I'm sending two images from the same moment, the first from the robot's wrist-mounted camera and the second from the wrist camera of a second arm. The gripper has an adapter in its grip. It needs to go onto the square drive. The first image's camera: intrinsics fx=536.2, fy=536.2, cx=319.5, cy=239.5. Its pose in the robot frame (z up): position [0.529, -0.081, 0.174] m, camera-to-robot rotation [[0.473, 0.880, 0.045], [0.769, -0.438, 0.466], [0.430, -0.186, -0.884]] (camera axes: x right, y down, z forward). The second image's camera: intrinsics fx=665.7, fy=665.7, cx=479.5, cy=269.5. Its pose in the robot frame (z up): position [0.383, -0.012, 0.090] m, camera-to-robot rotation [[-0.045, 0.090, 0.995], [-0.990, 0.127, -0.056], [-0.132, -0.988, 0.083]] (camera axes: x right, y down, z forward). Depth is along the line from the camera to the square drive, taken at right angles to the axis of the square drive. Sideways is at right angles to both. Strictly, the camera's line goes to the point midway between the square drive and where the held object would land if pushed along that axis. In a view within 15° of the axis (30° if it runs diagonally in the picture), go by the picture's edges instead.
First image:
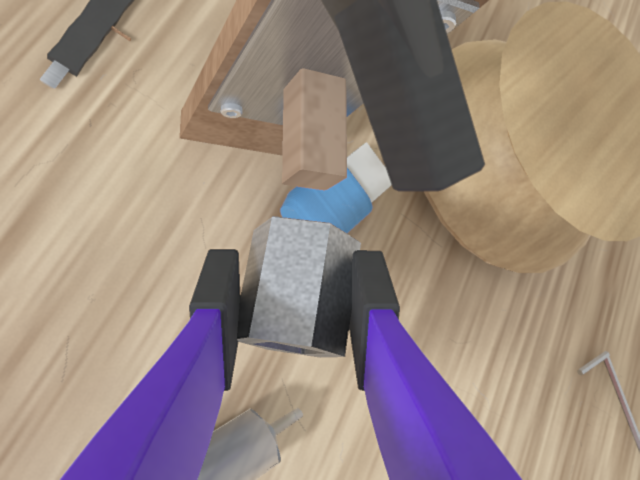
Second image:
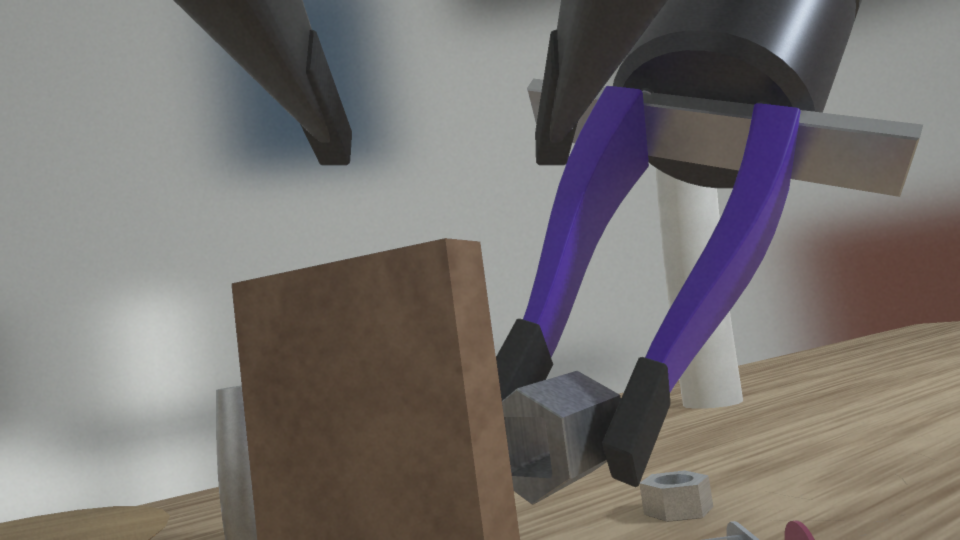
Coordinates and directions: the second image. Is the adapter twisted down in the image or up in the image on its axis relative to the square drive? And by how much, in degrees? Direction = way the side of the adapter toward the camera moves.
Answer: 1 degree down
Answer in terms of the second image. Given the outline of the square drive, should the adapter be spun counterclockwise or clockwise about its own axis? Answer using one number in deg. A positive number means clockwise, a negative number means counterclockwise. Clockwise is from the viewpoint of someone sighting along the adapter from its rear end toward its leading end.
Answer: 1
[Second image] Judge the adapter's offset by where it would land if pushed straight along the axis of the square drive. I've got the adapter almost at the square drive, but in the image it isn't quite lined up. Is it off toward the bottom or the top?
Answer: top
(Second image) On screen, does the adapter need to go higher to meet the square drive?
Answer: No
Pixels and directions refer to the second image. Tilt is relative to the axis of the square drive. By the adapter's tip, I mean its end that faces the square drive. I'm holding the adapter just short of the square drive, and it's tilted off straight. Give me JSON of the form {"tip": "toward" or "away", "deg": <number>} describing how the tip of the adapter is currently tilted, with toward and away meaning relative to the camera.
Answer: {"tip": "away", "deg": 10}
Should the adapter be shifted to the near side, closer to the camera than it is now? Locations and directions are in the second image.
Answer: No
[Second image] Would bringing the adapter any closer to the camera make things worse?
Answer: Yes
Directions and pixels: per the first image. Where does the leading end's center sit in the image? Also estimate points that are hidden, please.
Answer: (306, 235)
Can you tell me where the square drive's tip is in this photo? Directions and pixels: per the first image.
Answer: (314, 180)
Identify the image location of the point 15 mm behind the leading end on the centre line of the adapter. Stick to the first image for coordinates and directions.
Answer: (296, 297)
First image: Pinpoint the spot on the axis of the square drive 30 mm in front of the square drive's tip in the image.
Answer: (313, 301)
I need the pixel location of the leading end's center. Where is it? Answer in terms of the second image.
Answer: (523, 446)
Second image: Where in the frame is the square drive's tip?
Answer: (478, 485)
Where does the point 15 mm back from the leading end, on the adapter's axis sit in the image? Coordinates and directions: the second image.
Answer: (560, 431)
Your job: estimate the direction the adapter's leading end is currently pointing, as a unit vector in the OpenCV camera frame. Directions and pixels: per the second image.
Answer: [-0.62, 0.04, -0.78]
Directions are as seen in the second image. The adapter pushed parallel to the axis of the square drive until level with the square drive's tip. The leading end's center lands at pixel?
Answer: (491, 463)
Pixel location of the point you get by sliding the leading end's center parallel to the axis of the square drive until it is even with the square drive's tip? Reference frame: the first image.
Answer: (307, 173)
